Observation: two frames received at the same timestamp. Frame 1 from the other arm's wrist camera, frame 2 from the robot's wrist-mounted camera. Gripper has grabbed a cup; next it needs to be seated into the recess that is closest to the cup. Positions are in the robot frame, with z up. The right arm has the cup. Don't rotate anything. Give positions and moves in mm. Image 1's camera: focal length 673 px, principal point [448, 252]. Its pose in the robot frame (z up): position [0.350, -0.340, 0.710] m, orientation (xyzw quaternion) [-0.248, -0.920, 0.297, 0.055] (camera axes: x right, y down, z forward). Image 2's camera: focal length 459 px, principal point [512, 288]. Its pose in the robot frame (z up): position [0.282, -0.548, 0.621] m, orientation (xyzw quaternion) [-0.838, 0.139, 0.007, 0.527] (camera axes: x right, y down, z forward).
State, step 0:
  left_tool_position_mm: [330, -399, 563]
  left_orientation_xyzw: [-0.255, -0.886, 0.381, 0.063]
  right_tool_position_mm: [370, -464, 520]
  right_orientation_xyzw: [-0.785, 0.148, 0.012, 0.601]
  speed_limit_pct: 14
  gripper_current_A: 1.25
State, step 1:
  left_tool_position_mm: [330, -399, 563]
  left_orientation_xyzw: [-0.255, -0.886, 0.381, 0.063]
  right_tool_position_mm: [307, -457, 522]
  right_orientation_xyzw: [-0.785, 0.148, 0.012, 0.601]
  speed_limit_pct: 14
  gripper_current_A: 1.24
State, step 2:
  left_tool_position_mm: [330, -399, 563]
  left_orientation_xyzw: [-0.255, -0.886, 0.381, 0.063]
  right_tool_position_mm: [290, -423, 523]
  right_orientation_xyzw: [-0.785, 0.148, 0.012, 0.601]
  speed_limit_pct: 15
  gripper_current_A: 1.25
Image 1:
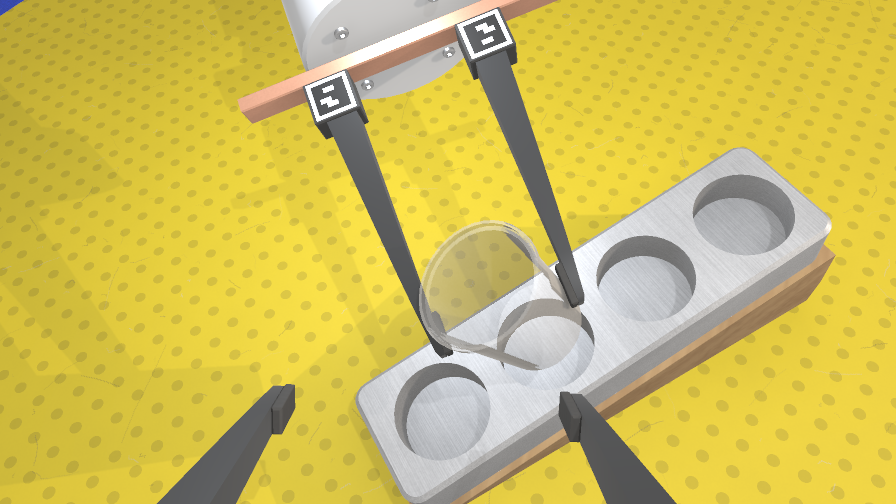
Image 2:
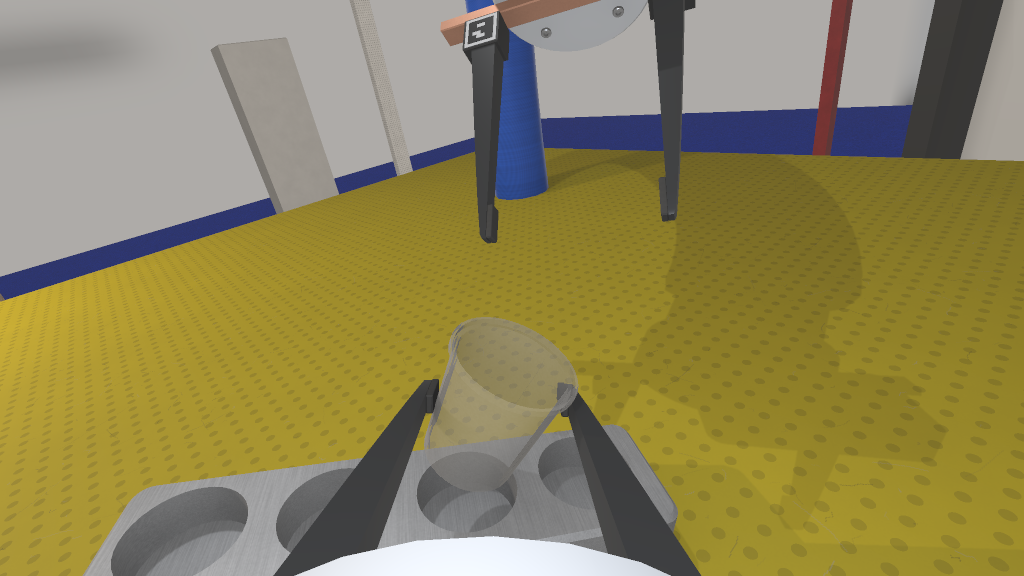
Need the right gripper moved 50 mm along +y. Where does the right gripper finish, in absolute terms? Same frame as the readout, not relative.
[290, -373, 523]
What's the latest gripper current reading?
1.25 A
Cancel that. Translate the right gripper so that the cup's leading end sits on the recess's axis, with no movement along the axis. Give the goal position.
[289, -423, 523]
